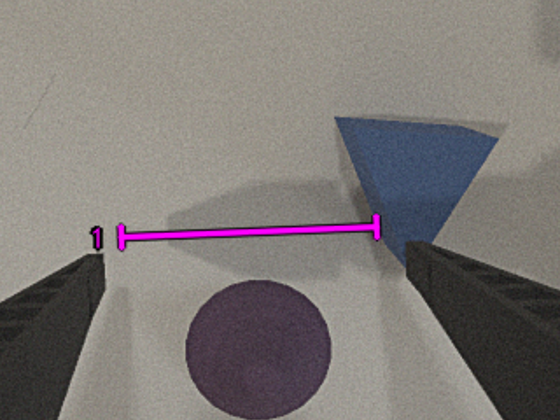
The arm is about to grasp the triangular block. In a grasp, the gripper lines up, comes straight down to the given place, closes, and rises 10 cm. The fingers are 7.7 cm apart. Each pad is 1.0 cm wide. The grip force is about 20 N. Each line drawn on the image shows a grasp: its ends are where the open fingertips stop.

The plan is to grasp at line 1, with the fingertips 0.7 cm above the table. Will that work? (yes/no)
no
